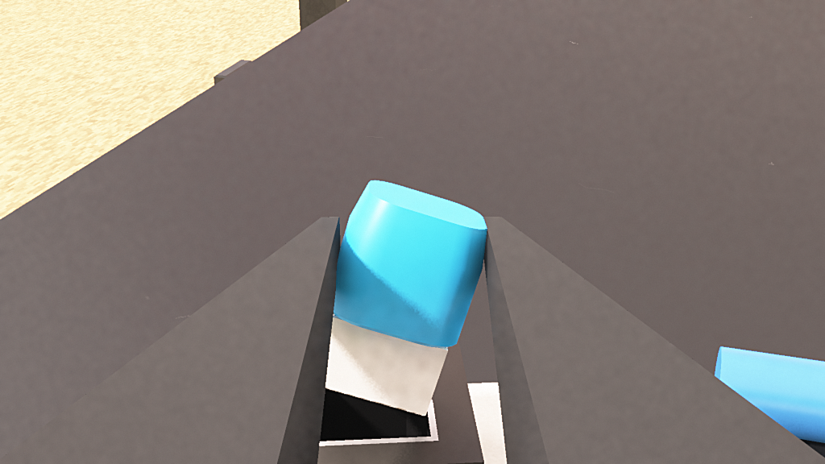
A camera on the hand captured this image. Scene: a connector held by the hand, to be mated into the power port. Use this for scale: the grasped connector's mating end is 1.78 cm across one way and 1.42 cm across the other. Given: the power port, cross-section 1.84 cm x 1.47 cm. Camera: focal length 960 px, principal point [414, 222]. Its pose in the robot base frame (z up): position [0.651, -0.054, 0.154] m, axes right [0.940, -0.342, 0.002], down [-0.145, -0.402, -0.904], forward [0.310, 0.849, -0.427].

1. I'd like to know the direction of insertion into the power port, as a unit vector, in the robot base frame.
[0.00, 0.00, -1.00]
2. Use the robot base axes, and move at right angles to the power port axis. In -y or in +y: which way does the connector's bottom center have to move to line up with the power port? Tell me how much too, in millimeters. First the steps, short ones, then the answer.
Move right ≈ -0.1 mm, along [0.96, -0.29, 0.00]
Move away from the camera ≈ -1.2 mm, along [0.29, 0.96, 0.00]
y: -0.1 × -0.29 + -1.2 × 0.96 = -1.1 mm
=> -y, 1.1 mm
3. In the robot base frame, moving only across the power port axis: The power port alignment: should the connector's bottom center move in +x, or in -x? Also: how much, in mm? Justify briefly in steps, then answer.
Move right ≈ -0.1 mm, along [0.96, -0.29, 0.00]
Move away from the camera ≈ -1.2 mm, along [0.29, 0.96, 0.00]
x: -0.1 × 0.96 + -1.2 × 0.29 = -0.4 mm
=> -x, 0.4 mm
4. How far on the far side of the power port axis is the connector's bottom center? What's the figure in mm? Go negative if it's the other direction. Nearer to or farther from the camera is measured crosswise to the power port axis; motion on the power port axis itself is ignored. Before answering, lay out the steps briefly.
Bottom at [368, 382], power port at [368, 410]
Gap along the axis ≈ 4.4 mm
Pushed straight in, it lands at [369, 405]
Its miss has a component of 4.7 px away from the camera
Scale that way ≈ 3.8 px/mm
Offset = 4.7 / 3.8 = 1.2 mm
=> 1.2
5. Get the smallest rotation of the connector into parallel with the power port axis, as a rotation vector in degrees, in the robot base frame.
[6, -21, 0]
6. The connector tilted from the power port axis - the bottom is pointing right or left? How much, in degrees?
Left, 18°
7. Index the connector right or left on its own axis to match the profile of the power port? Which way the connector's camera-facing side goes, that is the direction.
Right
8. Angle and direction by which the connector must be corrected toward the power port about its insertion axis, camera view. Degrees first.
4° counterclockwise
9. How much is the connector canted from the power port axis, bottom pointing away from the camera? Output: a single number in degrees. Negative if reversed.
-12
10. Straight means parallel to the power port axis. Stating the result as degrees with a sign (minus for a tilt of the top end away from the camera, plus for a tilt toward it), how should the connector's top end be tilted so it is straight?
+12°
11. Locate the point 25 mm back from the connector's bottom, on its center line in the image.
[417, 234]
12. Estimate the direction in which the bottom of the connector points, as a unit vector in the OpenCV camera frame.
[-0.30, 0.93, 0.20]
